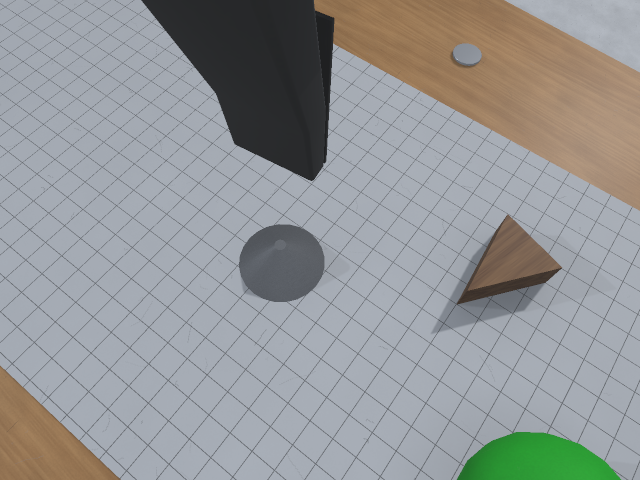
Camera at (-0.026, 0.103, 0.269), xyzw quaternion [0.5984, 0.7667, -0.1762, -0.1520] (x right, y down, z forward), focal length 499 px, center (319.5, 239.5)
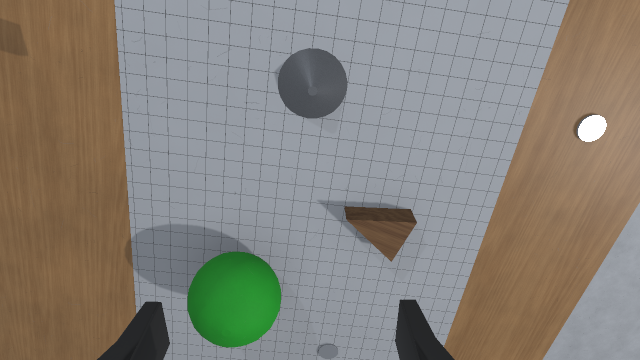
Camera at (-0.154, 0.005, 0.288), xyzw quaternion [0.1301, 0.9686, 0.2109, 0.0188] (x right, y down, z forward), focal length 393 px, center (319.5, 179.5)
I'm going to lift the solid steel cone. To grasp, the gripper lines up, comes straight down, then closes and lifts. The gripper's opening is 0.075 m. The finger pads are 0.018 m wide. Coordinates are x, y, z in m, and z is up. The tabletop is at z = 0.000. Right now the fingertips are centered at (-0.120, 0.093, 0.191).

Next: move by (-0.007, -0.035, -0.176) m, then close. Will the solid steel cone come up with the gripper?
No

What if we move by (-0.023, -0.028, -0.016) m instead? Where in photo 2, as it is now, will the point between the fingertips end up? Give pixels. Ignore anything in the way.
(327, 209)

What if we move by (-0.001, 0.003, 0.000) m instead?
(287, 326)

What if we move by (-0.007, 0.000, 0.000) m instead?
(303, 317)

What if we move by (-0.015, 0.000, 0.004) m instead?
(327, 322)

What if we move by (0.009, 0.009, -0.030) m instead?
(272, 287)

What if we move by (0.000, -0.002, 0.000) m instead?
(280, 317)

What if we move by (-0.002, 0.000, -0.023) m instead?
(291, 275)

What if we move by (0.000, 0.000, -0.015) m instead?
(285, 290)
